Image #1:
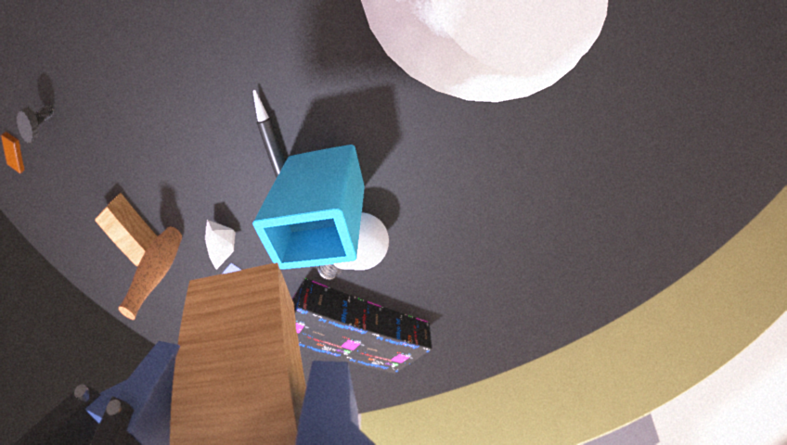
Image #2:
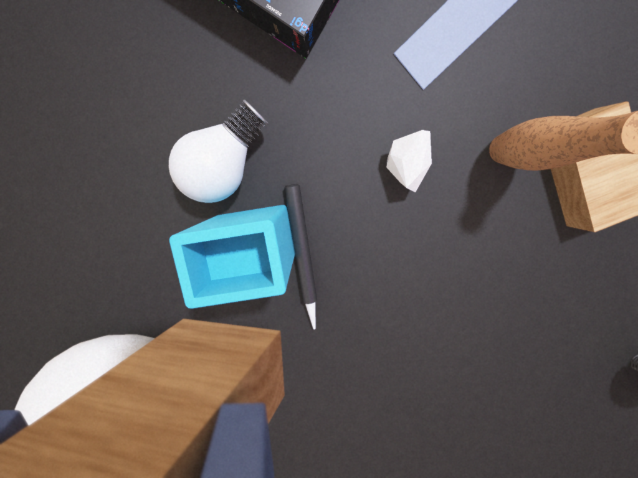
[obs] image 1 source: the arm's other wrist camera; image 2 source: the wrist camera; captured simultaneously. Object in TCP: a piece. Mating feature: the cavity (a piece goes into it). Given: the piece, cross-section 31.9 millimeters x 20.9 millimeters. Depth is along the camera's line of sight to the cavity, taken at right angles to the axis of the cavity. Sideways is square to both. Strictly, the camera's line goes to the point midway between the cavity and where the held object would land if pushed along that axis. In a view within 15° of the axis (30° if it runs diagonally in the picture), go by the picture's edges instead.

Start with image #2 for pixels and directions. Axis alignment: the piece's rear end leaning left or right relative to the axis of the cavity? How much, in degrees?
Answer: Left, 17°
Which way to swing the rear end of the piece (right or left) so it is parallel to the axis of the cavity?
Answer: Right
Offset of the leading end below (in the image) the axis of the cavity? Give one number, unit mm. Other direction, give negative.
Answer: 16
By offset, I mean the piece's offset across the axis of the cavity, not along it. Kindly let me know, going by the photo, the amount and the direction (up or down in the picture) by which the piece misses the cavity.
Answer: Down, 16 mm
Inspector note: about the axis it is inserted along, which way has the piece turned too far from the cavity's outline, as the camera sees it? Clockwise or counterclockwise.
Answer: clockwise
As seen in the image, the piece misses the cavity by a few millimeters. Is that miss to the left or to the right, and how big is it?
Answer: To the right, 12 mm
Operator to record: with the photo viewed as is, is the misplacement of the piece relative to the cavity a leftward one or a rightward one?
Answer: Rightward
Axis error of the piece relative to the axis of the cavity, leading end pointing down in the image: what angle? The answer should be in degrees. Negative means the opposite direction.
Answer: -3
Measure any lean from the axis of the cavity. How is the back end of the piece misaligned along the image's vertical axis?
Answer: Tilted down
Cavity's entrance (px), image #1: (305, 242)
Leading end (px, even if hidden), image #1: (242, 292)
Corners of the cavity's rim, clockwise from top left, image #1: (263, 227), (333, 217), (346, 256), (281, 263)
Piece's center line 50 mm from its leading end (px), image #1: (245, 434)
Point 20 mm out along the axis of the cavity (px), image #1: (296, 274)
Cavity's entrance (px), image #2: (228, 265)
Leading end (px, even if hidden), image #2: (234, 355)
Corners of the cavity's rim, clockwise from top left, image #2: (181, 244), (263, 231), (274, 285), (194, 298)
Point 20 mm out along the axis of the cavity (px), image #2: (214, 281)
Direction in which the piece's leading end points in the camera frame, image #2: [0.28, -0.23, 0.93]
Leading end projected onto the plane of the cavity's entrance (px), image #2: (257, 301)
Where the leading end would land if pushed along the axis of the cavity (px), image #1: (273, 215)
